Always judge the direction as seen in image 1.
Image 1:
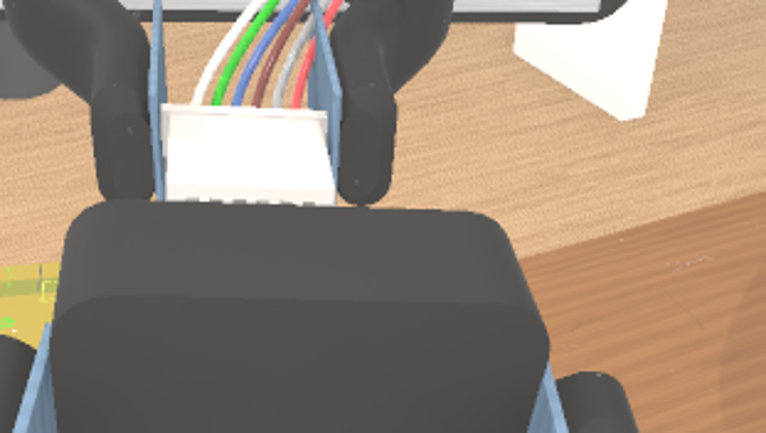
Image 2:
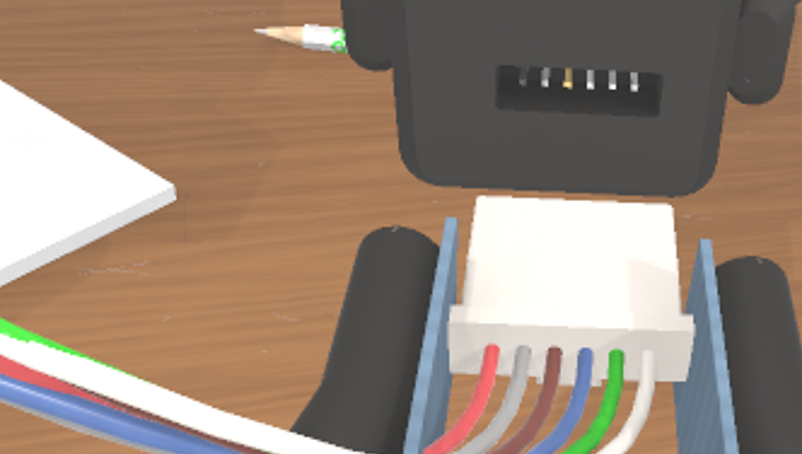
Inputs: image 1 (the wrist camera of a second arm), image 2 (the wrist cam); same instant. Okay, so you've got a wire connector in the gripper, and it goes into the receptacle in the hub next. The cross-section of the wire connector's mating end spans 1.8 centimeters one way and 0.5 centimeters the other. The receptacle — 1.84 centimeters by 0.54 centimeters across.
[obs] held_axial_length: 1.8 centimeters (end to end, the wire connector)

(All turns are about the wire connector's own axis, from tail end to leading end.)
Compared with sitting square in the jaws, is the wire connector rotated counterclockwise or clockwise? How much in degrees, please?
Clockwise, 3°
